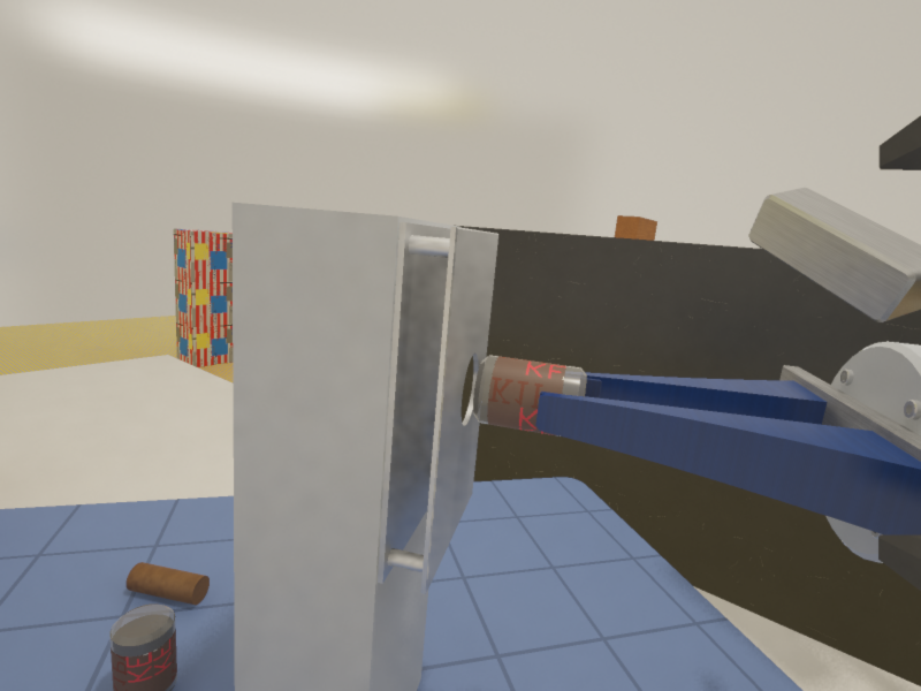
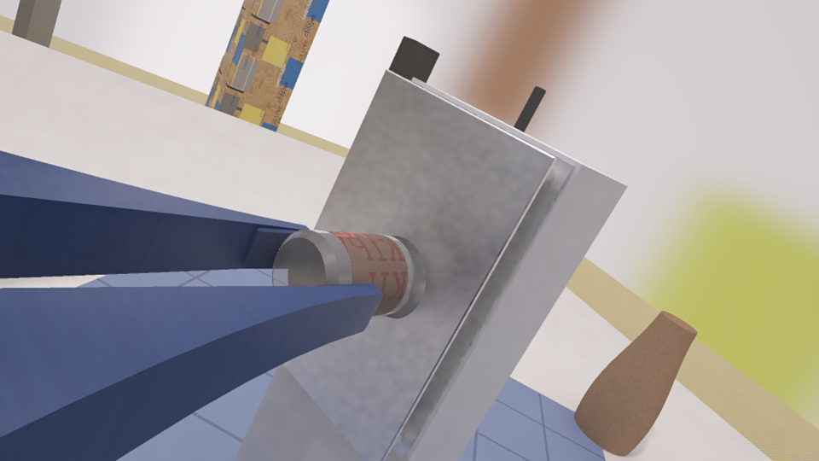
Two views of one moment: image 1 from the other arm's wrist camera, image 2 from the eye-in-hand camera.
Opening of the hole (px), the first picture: [470, 389]
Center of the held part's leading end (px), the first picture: [479, 387]
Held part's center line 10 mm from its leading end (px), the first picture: [508, 392]
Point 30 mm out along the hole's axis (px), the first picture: [559, 403]
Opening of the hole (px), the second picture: [391, 277]
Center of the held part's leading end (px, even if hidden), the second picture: [386, 274]
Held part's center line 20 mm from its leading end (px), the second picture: [338, 275]
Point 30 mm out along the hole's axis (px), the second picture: [317, 279]
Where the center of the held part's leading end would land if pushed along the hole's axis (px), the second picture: [393, 274]
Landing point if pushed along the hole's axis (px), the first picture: [470, 386]
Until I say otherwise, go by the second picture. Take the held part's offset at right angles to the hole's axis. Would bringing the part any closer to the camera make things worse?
Yes
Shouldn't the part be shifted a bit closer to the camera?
No
